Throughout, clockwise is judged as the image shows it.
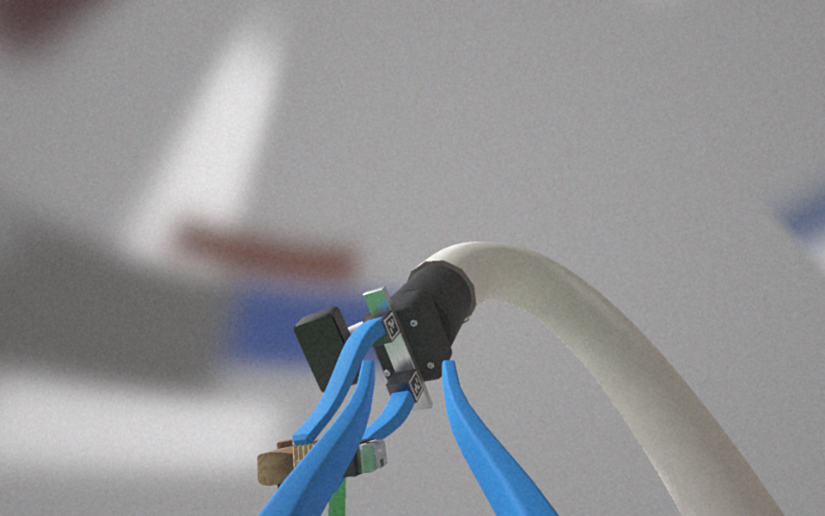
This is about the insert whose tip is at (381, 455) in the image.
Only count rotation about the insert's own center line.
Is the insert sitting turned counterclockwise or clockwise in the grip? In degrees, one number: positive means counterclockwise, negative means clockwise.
-29.0
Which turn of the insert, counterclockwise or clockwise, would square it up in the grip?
counterclockwise
